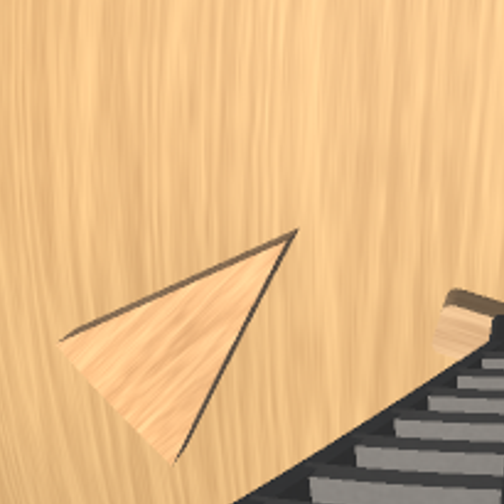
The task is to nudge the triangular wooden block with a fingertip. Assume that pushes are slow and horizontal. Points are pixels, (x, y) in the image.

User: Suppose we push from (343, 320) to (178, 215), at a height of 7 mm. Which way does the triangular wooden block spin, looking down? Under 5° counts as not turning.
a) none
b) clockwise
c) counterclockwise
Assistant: c

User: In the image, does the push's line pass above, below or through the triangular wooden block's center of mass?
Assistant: Above it

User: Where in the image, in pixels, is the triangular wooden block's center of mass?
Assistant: (171, 349)

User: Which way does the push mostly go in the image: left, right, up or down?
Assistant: left
